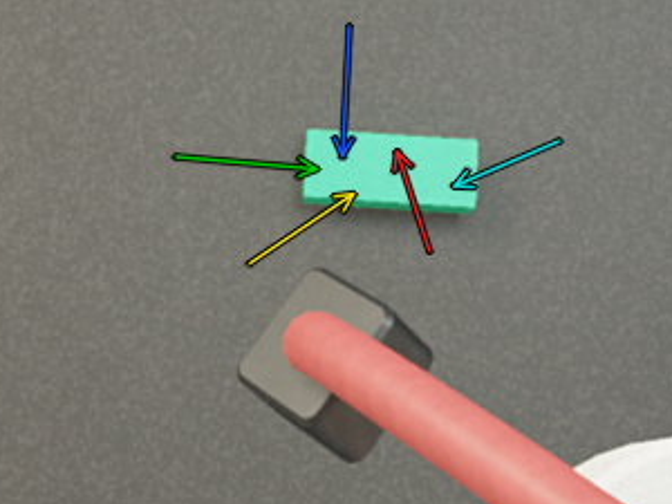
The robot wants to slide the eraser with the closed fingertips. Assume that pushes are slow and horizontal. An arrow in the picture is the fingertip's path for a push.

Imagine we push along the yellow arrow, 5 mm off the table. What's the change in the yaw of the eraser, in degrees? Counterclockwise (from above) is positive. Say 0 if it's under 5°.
-20
